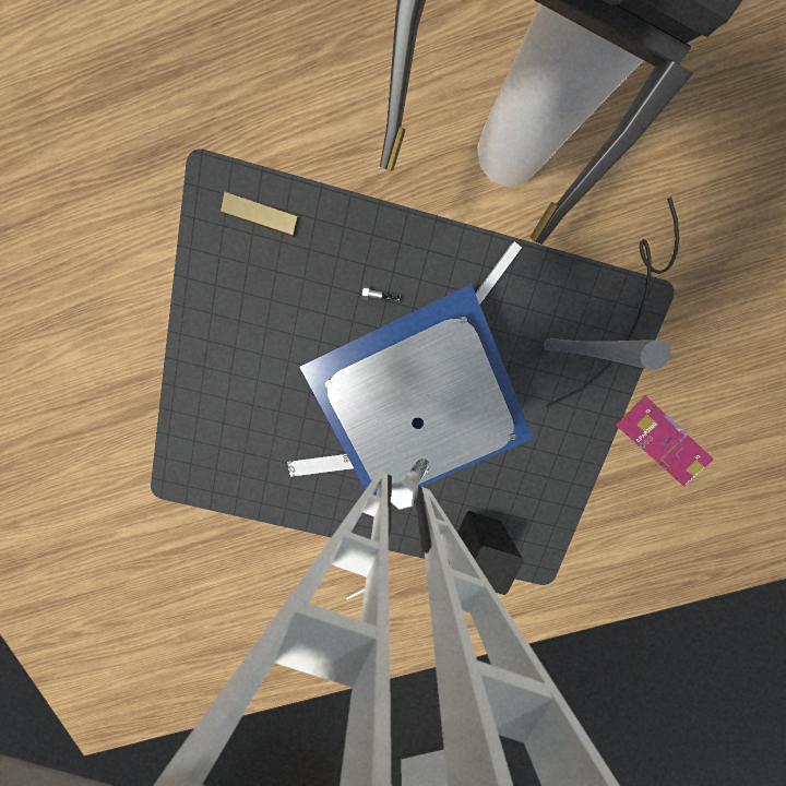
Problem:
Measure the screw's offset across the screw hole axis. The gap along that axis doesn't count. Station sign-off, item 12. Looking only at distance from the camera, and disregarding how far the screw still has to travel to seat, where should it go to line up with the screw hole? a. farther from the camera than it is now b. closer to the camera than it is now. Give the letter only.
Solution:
b

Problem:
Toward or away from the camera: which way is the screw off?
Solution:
Away from the camera

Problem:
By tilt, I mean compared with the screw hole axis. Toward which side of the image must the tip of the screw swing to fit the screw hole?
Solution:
Left

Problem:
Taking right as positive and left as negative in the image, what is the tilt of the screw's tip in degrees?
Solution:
19°

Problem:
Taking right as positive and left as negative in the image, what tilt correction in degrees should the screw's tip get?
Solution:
-19°

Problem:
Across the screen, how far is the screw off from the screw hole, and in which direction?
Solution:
3 mm to the left

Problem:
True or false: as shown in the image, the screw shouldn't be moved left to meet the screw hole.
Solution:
True

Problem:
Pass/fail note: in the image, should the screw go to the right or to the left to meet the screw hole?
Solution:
To the right

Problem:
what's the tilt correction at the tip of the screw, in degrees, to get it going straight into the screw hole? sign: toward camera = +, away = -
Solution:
+8°

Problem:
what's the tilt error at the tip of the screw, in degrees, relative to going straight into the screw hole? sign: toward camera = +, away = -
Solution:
-8°
